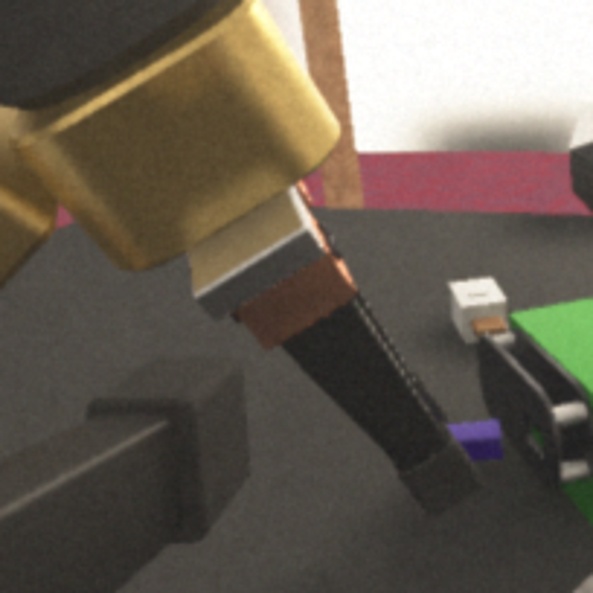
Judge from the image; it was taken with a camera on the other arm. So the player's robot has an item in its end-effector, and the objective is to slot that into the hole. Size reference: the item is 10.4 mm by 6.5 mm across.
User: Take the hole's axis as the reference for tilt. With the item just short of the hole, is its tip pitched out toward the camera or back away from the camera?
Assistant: Out toward the camera
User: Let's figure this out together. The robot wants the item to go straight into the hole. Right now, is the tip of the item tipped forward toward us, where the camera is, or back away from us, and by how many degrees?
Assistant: Forward toward us, 13.2 degrees.
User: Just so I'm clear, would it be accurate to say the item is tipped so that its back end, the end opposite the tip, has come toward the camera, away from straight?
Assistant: No
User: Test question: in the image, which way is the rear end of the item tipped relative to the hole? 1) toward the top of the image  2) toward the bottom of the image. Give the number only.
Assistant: 1
